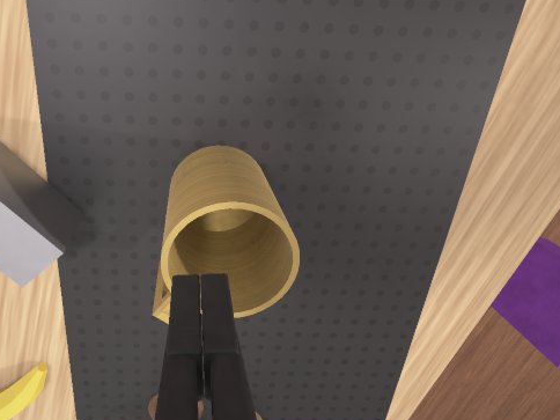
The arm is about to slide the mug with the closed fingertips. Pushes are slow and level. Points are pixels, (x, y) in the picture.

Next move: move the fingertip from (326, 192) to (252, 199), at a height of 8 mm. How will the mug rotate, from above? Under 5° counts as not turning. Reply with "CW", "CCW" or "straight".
straight
